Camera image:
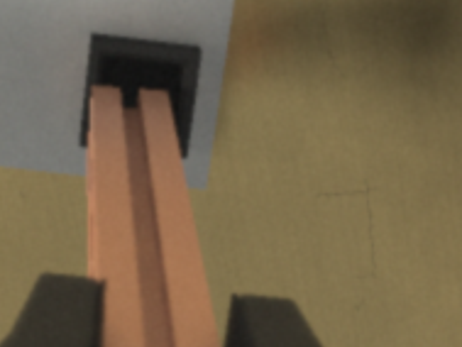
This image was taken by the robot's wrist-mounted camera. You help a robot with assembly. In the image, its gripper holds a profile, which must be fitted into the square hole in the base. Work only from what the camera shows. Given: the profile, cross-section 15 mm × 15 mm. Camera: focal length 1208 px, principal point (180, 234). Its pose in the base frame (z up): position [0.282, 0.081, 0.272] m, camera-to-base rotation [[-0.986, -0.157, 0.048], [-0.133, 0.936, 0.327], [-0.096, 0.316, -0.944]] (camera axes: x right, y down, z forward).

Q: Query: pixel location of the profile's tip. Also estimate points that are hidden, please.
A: (126, 124)
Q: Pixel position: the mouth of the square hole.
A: (139, 100)
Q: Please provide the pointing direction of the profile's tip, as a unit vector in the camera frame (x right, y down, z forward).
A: [-0.08, -0.42, 0.90]
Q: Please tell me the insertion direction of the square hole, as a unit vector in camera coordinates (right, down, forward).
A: [-0.05, -0.34, 0.94]
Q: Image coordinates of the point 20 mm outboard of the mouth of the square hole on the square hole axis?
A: (141, 124)
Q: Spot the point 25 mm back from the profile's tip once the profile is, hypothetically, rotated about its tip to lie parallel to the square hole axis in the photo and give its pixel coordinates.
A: (127, 158)
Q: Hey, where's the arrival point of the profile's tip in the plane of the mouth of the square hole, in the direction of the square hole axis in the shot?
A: (126, 121)
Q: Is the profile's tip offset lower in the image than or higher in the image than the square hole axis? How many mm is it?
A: 4.3 mm lower
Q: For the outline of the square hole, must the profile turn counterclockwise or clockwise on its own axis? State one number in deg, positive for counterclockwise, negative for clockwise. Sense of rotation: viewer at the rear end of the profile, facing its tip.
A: -2
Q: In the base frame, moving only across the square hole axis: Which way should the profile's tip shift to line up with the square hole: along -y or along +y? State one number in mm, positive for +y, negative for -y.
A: -4.7
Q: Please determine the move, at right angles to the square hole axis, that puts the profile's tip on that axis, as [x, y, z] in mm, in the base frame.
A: [-2.1, -4.7, -0.3]
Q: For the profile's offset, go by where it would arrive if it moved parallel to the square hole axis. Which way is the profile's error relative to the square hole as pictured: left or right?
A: Left
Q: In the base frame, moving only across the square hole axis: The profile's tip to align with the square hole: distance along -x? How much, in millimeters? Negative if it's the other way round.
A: 2.1
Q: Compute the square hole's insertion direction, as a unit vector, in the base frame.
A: [0.15, 0.00, -0.99]
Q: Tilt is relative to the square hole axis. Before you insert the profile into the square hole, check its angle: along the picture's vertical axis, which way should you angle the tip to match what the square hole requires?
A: Down
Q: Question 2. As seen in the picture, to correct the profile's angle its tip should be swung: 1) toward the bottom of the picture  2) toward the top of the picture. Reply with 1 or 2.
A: 1
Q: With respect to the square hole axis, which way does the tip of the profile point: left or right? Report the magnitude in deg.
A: 1° left
